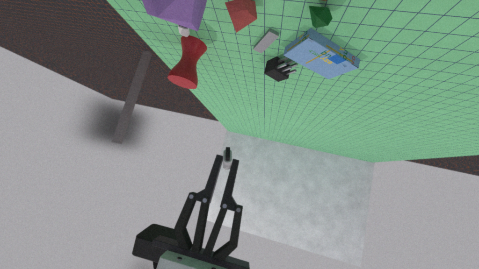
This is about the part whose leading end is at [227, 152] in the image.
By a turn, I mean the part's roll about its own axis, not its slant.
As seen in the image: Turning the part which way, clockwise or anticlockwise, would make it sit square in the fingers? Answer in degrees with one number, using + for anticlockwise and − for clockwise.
-16
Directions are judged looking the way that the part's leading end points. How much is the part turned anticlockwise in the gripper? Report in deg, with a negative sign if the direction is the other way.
-16
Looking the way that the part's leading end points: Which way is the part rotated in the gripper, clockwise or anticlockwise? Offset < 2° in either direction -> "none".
clockwise
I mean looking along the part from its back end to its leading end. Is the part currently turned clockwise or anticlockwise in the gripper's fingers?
clockwise
